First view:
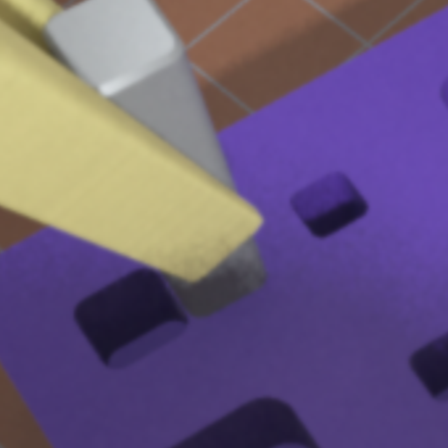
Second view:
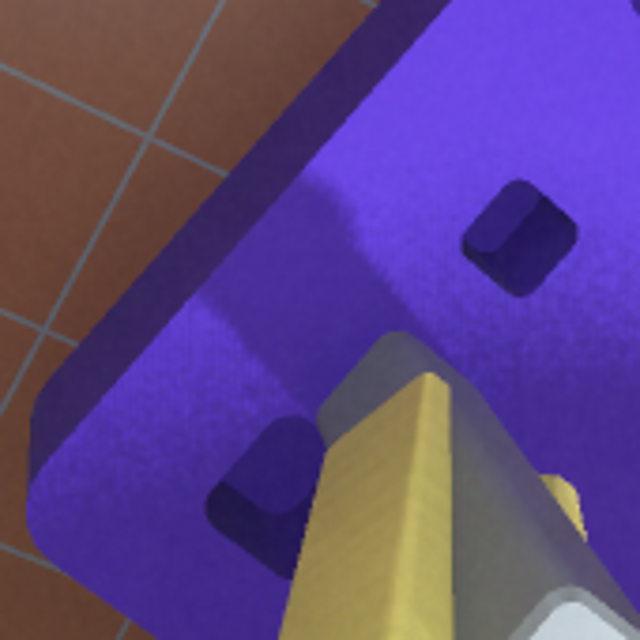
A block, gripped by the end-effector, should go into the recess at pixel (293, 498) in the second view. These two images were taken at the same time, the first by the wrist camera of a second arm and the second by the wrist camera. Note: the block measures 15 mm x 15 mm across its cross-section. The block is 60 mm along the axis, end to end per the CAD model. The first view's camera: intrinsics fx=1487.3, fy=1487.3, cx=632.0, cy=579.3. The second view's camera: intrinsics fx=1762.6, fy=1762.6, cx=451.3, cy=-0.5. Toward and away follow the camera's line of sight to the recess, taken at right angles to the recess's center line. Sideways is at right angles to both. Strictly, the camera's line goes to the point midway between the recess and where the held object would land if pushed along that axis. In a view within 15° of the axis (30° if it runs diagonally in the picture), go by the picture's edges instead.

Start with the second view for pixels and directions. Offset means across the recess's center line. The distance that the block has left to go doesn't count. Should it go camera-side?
No.
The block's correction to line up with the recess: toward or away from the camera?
Away
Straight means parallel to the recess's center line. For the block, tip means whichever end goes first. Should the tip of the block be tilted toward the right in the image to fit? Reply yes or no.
yes
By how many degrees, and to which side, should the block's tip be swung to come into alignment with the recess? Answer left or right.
2.8 degrees, right
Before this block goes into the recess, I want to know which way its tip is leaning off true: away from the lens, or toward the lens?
Toward the lens
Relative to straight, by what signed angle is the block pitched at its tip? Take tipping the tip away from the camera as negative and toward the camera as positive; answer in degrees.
+2.3°
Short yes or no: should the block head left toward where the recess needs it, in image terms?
Yes
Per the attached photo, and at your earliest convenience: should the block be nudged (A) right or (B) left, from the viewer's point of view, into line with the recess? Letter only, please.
B
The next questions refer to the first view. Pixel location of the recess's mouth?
x=130, y=317
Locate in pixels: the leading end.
x=213, y=272
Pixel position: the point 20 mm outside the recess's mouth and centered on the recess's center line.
x=88, y=250
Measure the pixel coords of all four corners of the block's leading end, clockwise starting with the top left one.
x=160, y=262, x=228, y=225, x=267, y=282, x=198, y=320
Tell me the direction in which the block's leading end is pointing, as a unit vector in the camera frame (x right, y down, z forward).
[-0.04, 0.33, 0.94]
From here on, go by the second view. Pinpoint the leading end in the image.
x=396, y=406
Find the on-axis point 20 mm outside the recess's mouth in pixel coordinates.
x=316, y=582
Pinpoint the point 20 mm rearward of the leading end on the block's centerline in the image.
x=442, y=484
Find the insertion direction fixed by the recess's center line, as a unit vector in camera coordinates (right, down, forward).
[-0.21, -0.16, 0.97]
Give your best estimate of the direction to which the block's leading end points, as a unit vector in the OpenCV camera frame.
[-0.27, -0.18, 0.95]
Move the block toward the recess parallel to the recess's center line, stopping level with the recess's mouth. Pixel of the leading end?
x=393, y=401
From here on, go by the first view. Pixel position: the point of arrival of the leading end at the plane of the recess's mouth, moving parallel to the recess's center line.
x=216, y=277
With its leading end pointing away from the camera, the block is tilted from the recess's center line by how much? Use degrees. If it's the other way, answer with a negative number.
+3.3
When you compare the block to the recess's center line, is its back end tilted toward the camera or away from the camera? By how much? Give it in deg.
toward, 3.3 degrees
